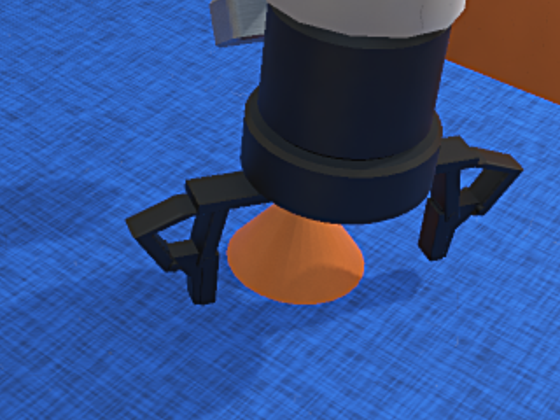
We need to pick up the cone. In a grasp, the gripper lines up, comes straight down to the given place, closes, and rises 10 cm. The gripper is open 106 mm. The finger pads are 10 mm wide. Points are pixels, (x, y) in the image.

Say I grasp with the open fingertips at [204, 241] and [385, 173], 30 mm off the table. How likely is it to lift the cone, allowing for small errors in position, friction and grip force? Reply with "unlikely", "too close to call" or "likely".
too close to call
